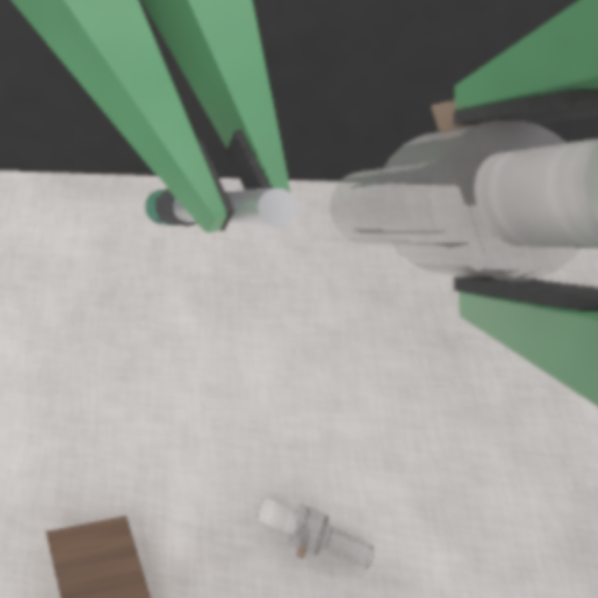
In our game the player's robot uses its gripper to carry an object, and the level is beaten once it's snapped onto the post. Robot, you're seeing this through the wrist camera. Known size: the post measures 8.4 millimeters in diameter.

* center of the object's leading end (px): (365,208)
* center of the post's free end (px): (277,208)
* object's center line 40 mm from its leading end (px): (543,197)
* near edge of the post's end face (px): (258,207)
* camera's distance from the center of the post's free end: 17.9 cm
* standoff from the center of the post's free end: 26.7 mm
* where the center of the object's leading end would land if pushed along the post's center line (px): (295,207)
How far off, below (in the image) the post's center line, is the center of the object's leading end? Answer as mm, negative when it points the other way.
-0.1
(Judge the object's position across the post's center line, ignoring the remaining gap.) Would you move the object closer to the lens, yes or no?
Yes
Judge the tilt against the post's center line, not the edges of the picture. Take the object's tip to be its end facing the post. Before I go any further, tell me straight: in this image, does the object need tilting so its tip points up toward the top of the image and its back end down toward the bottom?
Yes
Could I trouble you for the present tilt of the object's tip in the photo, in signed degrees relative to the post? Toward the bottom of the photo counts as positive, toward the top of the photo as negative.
+2°
